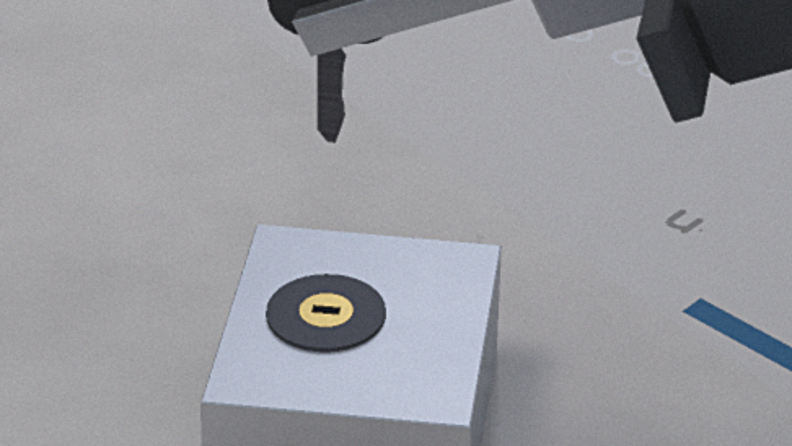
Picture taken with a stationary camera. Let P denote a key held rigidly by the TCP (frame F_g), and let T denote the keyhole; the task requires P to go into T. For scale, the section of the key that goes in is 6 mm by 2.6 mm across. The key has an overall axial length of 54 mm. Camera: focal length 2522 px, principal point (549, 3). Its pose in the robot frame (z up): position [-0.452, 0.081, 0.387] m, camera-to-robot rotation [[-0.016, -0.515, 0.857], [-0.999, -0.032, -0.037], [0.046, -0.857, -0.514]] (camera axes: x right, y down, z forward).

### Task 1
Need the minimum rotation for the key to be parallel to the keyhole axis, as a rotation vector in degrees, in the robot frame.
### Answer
[0, 6, 0]
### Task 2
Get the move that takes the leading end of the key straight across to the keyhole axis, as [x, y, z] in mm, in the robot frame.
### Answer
[6.6, 1.7, 0.0]
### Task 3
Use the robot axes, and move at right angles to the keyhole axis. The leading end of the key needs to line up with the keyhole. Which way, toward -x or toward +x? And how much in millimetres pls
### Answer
7 mm +x
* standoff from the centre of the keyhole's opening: 51 mm
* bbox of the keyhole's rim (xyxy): [310, 304, 341, 315]
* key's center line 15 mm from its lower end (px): (332, 84)
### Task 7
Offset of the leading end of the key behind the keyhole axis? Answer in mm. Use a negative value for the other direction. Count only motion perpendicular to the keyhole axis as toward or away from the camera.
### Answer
-7
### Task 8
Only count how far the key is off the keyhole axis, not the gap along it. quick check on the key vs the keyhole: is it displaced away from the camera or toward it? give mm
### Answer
toward the camera, 7 mm
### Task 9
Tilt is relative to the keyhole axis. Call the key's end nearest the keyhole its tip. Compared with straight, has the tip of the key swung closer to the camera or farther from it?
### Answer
farther
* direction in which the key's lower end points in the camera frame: [-0.05, 0.80, 0.60]
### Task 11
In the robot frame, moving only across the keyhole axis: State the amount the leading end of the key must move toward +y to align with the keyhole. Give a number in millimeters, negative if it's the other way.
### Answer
2
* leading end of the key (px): (332, 138)
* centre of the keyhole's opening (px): (326, 310)
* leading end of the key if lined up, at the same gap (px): (326, 121)
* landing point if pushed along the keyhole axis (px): (332, 328)
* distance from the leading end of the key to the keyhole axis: 7 mm
